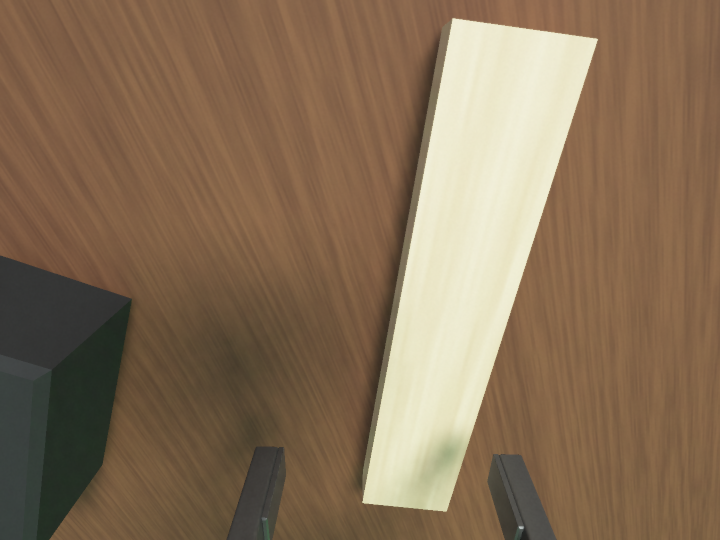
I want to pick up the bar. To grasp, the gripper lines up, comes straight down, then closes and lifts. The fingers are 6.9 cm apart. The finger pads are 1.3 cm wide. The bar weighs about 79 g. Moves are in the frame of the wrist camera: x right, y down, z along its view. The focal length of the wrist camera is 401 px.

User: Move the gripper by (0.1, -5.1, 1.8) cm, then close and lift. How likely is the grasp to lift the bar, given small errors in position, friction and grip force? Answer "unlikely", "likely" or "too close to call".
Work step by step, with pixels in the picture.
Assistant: Open fingertips: (296, 305) and (477, 310)
Their height above the table: 0.9 cm
Way in: a finger hits the bar at (488, 305).
Answer: unlikely

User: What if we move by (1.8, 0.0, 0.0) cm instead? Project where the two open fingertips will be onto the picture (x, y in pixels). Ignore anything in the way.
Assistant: (338, 460) and (542, 467)

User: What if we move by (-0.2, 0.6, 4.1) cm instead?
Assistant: (297, 428) and (454, 434)

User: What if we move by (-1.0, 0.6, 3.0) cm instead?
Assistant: (274, 440) and (442, 446)
